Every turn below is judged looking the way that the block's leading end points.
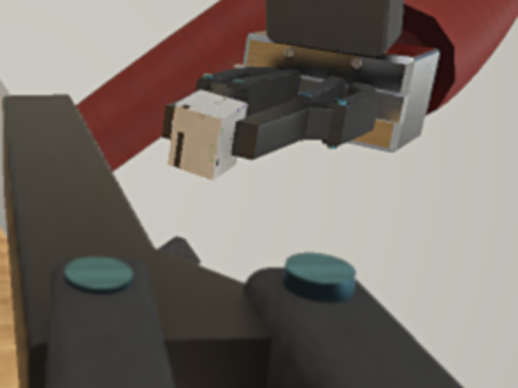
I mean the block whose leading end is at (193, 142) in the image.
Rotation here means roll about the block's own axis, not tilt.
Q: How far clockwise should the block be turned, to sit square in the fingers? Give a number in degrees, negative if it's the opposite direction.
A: 4.5
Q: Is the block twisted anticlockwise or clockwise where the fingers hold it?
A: Anticlockwise
